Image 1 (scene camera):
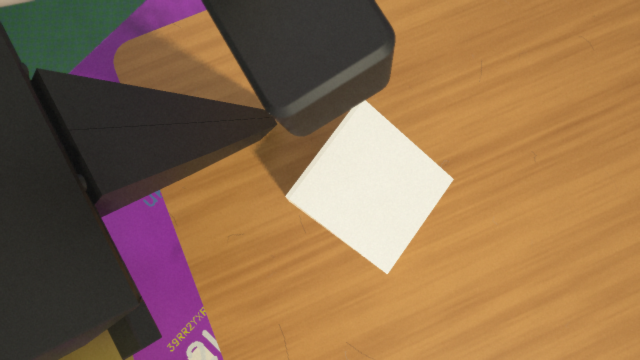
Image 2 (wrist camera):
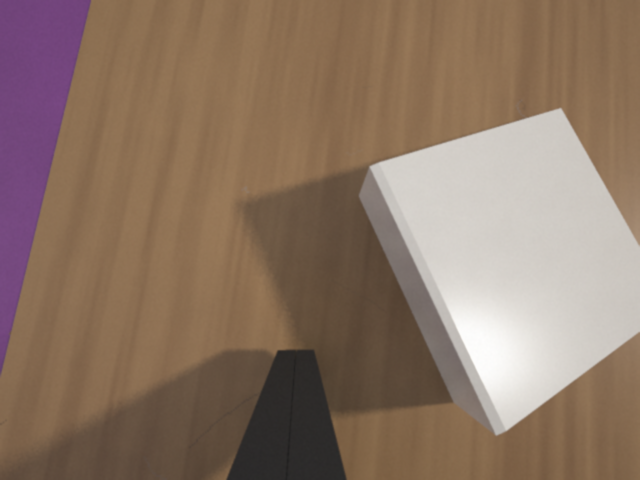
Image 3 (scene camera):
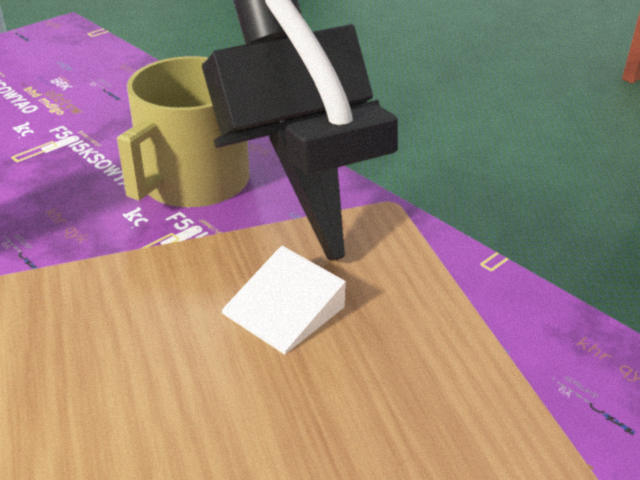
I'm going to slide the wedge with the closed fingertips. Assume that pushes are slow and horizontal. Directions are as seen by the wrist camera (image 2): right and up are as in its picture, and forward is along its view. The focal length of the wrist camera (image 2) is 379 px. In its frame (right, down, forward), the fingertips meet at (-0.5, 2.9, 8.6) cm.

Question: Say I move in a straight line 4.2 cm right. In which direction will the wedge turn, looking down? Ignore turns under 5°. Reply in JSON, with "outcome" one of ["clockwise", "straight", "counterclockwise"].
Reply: {"outcome": "counterclockwise"}
